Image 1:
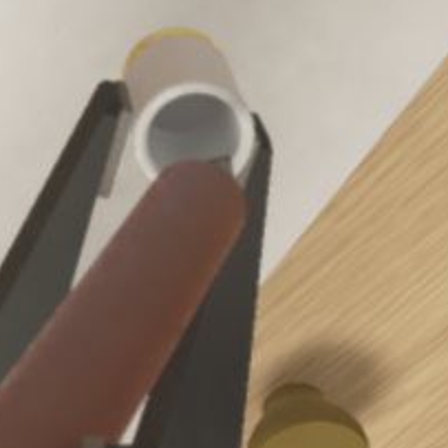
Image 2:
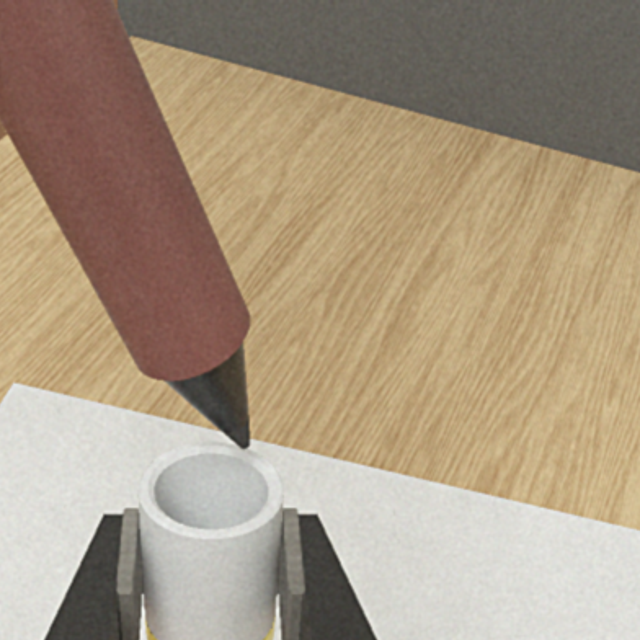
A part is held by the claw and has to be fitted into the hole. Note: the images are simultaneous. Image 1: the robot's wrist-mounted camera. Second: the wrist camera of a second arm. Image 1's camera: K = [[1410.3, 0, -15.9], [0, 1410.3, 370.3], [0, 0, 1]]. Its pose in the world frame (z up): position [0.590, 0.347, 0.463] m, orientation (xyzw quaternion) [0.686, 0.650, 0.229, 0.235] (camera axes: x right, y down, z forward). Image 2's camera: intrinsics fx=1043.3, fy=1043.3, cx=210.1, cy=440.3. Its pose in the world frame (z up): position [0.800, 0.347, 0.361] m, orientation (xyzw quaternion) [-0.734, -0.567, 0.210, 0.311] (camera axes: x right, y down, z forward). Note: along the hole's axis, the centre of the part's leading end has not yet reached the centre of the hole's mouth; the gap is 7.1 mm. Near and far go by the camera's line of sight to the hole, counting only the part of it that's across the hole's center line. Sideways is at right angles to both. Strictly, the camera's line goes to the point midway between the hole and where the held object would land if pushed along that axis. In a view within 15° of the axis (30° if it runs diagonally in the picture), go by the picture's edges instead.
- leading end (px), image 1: (226, 159)
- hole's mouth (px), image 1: (194, 139)
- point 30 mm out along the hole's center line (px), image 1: (219, 213)
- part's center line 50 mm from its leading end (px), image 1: (141, 291)
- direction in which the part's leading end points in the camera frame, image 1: [0.37, -0.48, 0.80]
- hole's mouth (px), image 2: (211, 485)
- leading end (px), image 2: (245, 445)
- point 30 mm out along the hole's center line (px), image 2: (212, 299)
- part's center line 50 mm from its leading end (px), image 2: (85, 122)
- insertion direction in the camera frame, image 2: [-0.01, 0.78, 0.63]
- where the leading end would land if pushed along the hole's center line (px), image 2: (244, 484)
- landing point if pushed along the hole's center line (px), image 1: (220, 143)

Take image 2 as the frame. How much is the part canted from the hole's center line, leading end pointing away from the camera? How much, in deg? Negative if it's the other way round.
+5.7

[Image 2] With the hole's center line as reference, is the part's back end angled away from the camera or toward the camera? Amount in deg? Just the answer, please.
toward, 5.7 deg

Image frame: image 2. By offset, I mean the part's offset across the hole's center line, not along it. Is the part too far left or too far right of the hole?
right

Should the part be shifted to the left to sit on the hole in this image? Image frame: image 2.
Yes

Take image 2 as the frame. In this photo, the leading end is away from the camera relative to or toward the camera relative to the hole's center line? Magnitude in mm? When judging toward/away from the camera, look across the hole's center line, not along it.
0 mm

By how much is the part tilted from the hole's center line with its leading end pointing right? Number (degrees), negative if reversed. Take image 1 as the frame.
+19.9

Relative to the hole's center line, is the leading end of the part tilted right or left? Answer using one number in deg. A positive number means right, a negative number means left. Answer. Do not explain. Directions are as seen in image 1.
+19.9
